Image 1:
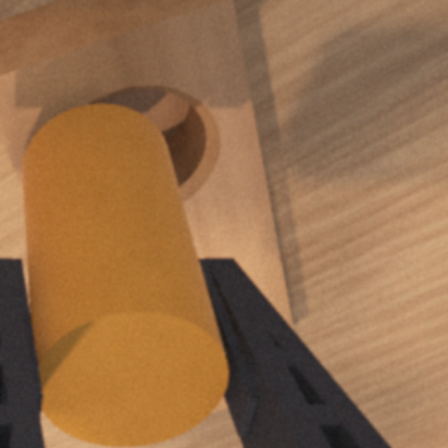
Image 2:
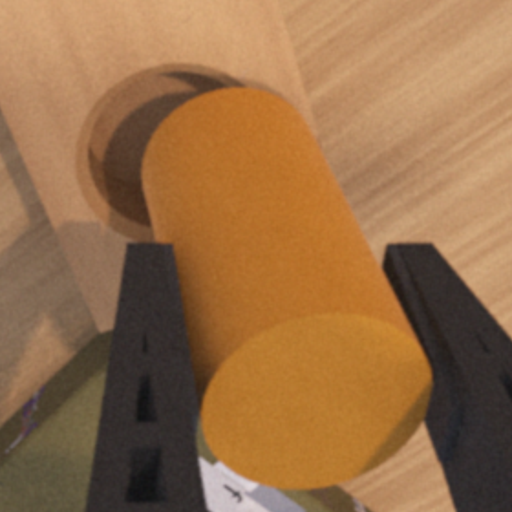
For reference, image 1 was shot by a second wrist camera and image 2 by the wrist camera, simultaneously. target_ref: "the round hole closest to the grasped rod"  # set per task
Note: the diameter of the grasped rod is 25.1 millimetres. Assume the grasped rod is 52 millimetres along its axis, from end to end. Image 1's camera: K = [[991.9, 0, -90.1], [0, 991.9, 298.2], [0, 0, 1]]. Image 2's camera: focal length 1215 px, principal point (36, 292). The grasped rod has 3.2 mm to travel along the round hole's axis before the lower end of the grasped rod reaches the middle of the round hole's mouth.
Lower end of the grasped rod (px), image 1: (94, 168)
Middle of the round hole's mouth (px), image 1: (134, 157)
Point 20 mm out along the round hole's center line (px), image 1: (155, 232)
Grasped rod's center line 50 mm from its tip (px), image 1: (128, 370)
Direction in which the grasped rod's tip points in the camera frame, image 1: [0.05, -0.64, 0.76]
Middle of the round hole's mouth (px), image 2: (174, 158)
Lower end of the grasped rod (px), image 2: (228, 167)
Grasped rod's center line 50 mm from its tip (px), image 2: (311, 391)
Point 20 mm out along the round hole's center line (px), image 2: (189, 221)
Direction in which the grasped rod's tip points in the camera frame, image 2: [-0.05, -0.58, 0.81]
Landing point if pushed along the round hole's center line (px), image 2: (225, 158)
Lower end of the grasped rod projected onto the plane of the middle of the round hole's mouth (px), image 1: (92, 157)
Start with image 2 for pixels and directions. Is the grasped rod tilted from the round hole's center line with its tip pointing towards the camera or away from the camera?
Towards
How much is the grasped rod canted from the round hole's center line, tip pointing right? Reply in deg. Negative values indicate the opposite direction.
-1.5
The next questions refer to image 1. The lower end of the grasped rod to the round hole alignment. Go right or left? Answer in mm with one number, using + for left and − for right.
-7.0
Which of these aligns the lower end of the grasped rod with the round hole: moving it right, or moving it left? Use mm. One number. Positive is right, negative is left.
7.0
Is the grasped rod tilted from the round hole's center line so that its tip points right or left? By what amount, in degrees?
Right, 1.4°
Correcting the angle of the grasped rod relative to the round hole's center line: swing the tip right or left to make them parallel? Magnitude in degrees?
Left, 1.4°
